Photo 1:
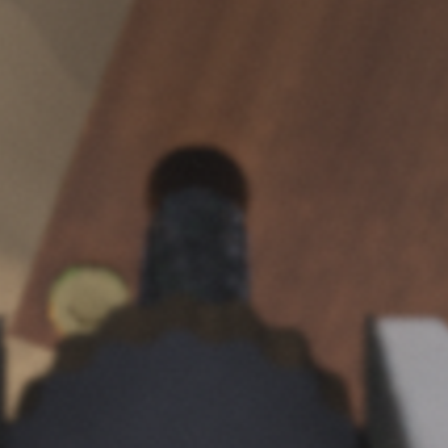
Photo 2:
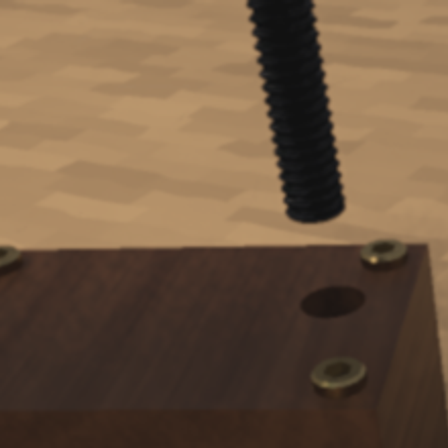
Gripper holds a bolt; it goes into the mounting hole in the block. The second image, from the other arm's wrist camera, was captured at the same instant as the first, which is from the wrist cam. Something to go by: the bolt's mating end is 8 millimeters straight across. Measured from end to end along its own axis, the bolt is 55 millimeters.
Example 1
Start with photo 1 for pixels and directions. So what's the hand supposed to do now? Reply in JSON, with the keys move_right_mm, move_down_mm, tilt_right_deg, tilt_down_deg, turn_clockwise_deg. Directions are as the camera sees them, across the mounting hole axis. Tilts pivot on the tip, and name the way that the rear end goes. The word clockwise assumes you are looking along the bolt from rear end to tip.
{"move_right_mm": -0.1, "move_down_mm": -0.1, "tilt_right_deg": 0, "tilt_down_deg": 0, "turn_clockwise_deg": 0}

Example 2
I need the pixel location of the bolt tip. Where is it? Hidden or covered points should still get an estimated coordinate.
(196, 236)

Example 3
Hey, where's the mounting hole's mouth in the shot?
(197, 195)

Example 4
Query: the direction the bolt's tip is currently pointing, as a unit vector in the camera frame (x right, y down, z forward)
[0.00, -0.14, 0.99]

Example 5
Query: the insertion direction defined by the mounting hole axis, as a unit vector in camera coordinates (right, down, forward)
[0.00, -0.15, 0.99]

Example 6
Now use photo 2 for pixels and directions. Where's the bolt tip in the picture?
(316, 211)

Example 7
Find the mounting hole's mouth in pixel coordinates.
(333, 301)

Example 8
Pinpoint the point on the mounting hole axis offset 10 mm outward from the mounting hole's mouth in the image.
(321, 233)

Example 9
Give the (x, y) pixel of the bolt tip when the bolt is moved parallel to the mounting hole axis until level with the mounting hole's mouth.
(332, 301)

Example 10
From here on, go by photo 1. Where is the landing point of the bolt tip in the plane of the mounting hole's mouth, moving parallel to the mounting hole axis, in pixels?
(198, 197)
